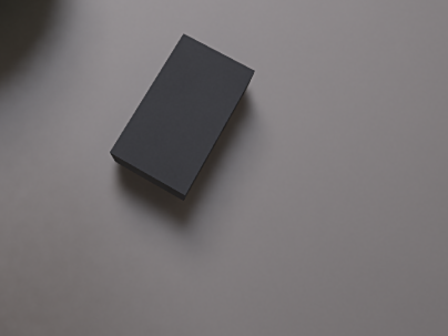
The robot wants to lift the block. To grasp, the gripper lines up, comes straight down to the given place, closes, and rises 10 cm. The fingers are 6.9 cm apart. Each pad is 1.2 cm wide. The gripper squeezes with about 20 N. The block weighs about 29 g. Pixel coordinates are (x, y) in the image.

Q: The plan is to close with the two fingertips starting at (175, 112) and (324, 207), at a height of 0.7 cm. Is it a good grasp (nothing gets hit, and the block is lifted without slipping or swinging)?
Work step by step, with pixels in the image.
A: Way in: a finger hits the block at (165, 115).
Answer: No.
